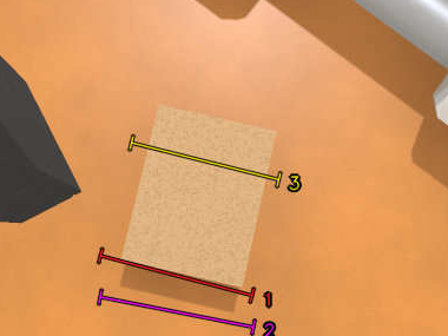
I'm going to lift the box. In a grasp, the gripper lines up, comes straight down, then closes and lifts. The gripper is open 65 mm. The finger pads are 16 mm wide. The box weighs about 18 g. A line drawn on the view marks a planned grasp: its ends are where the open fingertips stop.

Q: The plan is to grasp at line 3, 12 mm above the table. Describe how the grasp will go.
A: It's held firmly, and lifts cleanly.
